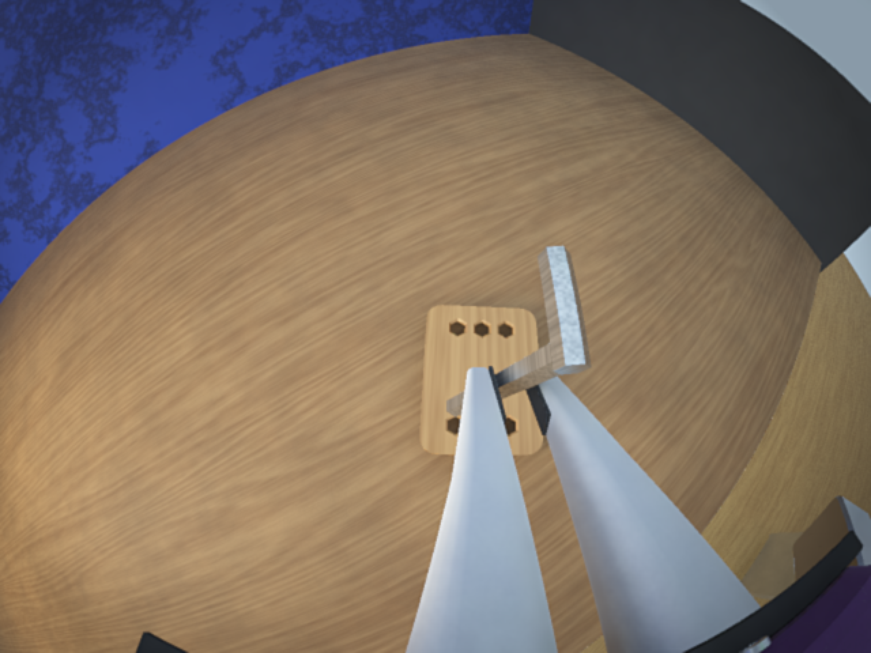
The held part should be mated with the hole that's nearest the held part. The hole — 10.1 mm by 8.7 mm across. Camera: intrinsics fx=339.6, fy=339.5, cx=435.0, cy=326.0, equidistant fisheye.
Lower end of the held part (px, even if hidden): (454, 406)
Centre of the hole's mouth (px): (455, 424)
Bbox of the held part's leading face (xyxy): [447, 398, 462, 415]
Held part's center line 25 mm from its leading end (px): (478, 395)
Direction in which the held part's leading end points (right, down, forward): [-0.30, 0.37, 0.88]

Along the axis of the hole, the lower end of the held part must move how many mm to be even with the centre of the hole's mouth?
Unclear from nearly end-on: probably 30 to 50 mm. A side view would help.
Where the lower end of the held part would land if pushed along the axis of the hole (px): (450, 420)
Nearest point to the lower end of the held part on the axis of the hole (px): (460, 411)
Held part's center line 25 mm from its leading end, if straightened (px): (458, 392)

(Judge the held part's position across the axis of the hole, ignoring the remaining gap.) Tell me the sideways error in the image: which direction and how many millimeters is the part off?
Left, 3 mm

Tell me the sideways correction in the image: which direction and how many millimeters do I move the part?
Right, 3 mm

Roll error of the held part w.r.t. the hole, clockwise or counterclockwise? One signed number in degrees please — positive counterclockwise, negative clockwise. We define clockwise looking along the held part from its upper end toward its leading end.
2

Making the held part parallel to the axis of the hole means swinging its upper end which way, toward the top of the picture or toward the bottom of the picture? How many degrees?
Up, 2 degrees

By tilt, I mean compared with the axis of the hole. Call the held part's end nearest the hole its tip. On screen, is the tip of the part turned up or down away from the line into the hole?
up

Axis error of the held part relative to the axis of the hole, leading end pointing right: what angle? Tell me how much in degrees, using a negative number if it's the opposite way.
-18

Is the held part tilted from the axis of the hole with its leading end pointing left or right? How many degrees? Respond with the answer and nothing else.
Left, 18 degrees

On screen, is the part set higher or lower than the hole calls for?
higher

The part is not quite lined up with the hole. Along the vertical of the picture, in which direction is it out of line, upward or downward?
Upward
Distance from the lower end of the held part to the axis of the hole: 3 mm
